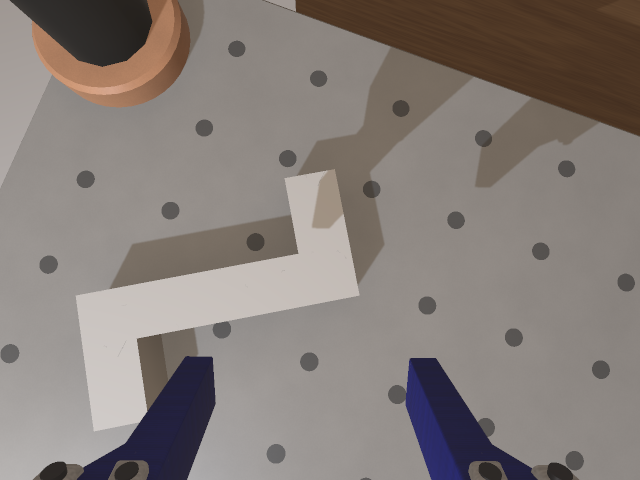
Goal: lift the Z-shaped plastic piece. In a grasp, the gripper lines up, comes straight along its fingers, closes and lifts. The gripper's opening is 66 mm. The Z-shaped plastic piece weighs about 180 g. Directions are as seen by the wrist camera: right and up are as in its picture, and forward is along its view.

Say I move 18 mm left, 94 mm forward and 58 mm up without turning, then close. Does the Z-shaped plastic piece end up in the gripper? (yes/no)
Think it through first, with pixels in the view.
Open fingertips: (228, 223) and (339, 225)
Their height above the table: 13 mm
Way in: a finger hits the Z-shaped plastic piece at (350, 250).
Answer: no

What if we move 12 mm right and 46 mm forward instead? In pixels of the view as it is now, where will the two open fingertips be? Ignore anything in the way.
(268, 343) and (409, 344)

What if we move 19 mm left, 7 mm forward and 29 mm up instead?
(167, 292) and (350, 294)

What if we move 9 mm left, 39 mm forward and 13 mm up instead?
(219, 318) and (367, 319)

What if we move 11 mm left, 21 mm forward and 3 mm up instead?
(202, 353) and (368, 354)

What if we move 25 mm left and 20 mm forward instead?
(166, 361) and (332, 362)

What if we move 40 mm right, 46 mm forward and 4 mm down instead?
(329, 351) and (470, 352)

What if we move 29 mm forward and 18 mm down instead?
(233, 399) and (390, 399)

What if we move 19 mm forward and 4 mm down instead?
(228, 371) and (395, 372)
